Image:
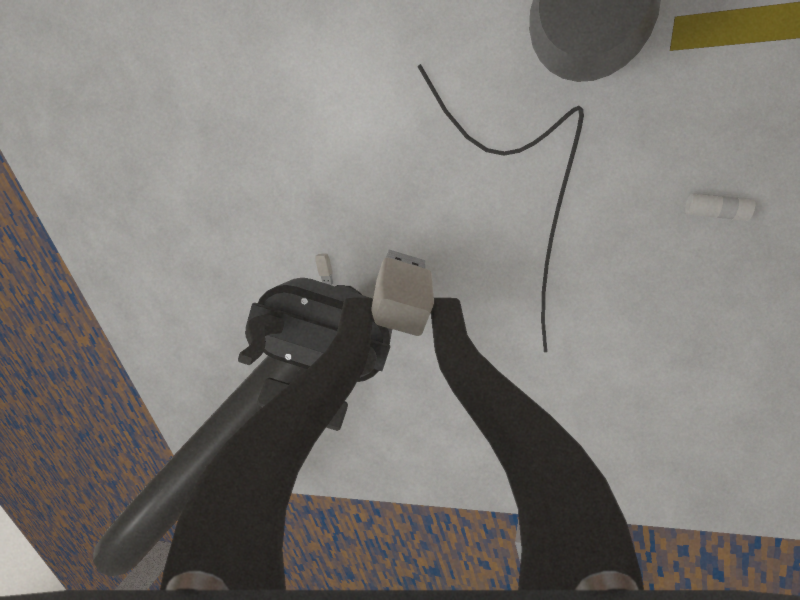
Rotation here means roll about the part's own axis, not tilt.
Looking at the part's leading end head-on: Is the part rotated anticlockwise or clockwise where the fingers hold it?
anticlockwise
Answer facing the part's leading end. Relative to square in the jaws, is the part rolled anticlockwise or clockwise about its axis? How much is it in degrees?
anticlockwise, 17 degrees
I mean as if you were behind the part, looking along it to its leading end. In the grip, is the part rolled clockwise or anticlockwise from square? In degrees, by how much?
clockwise, 17 degrees
